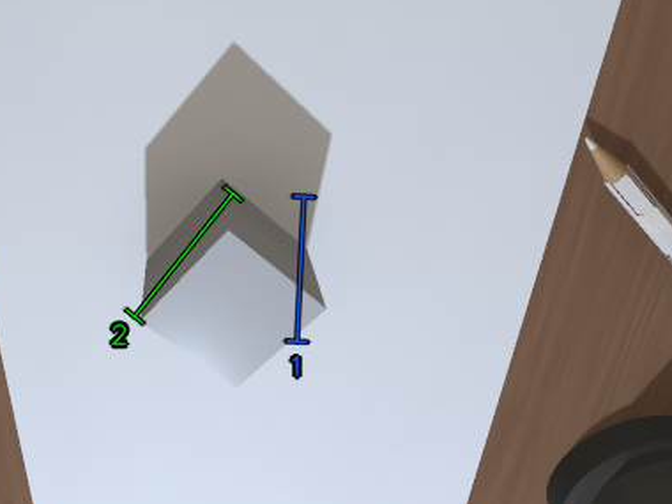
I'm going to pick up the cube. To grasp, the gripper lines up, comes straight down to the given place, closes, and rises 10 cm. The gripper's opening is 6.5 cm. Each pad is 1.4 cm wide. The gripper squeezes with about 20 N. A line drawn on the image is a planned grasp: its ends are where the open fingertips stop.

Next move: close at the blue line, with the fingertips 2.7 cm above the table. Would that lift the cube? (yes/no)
no
